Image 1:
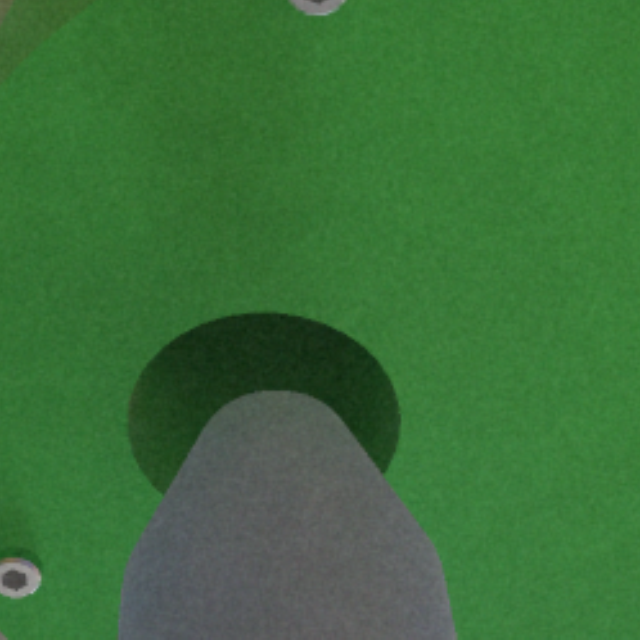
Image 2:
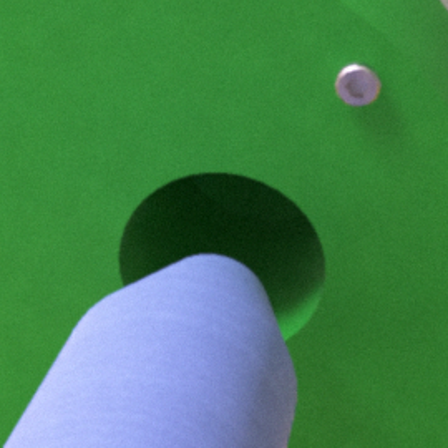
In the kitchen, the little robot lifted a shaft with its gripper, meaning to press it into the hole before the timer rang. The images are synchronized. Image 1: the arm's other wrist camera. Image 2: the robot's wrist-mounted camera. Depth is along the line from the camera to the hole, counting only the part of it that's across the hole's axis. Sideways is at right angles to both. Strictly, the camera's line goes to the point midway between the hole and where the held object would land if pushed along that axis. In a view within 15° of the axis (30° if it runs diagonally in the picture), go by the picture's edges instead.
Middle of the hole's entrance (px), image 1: [263, 425]
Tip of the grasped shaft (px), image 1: [274, 450]
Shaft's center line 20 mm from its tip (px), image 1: [284, 612]
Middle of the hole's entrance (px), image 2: [222, 266]
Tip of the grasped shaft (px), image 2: [212, 305]
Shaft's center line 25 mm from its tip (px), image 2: [165, 419]
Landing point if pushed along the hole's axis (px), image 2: [220, 281]
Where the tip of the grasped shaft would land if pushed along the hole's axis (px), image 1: [273, 409]
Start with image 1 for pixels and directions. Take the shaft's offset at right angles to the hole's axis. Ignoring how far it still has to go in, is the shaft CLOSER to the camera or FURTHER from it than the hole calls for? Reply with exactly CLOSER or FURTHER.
CLOSER
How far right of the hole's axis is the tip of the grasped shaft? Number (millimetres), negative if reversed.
1.2
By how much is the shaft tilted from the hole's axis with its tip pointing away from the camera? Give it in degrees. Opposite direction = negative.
-1
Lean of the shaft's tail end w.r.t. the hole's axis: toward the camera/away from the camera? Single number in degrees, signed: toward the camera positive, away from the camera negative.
-1
